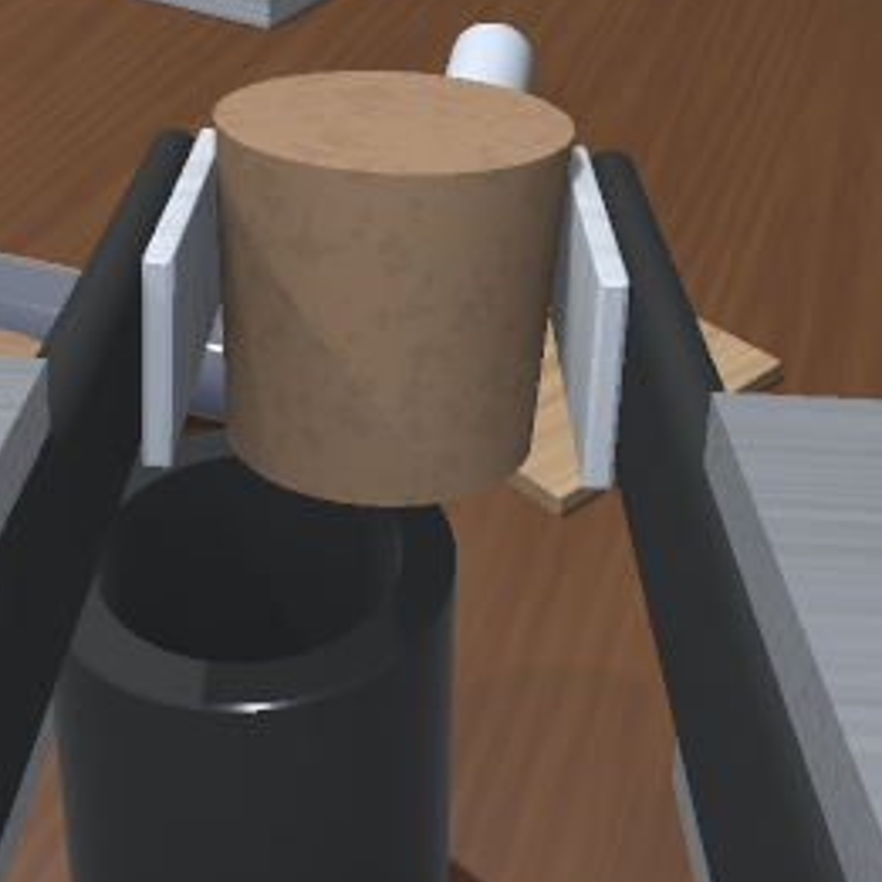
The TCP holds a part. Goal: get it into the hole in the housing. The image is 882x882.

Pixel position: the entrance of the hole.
x=249, y=549
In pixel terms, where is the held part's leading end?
x=379, y=428
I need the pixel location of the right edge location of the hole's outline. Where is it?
x=402, y=544
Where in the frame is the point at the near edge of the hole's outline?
x=245, y=663
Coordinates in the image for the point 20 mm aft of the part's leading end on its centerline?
x=388, y=245
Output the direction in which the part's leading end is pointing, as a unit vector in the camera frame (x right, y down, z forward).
[-0.04, 0.97, 0.25]
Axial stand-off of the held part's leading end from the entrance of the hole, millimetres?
18.4 mm
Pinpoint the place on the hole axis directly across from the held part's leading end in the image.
x=243, y=410
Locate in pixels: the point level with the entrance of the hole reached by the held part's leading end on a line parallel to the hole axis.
x=379, y=569
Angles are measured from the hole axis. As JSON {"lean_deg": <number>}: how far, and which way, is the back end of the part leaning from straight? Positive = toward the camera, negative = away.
{"lean_deg": -9}
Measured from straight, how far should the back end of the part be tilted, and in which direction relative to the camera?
9°, toward the camera
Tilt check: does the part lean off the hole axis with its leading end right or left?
Left
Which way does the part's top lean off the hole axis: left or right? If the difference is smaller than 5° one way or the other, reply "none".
none
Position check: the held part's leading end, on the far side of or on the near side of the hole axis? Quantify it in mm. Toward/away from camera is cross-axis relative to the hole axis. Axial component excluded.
3.8 mm to the near side
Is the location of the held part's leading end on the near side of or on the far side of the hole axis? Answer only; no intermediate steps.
Near side
